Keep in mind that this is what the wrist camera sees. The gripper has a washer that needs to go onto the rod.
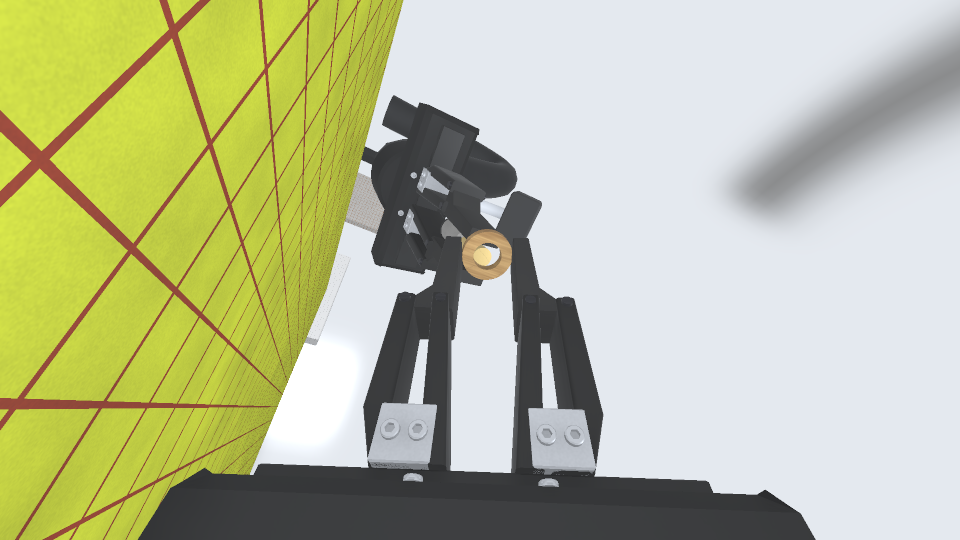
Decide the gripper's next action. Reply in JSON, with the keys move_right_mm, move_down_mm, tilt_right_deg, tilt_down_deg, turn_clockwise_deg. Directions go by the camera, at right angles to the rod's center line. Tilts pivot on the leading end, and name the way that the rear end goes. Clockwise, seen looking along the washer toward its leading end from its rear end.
{"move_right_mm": -0.5, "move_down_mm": 4.6, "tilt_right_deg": 13, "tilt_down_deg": 0, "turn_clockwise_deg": 0}
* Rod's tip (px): (481, 257)
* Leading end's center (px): (486, 252)
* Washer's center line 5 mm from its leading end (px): (487, 255)
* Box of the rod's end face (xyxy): [472, 247, 491, 267]
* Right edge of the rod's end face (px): (491, 256)
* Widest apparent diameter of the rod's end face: 20 px
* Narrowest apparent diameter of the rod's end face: 18 px
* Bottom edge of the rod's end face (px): (481, 267)
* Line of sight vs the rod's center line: 27°
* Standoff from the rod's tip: 5.7 mm
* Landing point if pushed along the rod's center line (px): (482, 249)
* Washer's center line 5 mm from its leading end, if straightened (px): (489, 255)
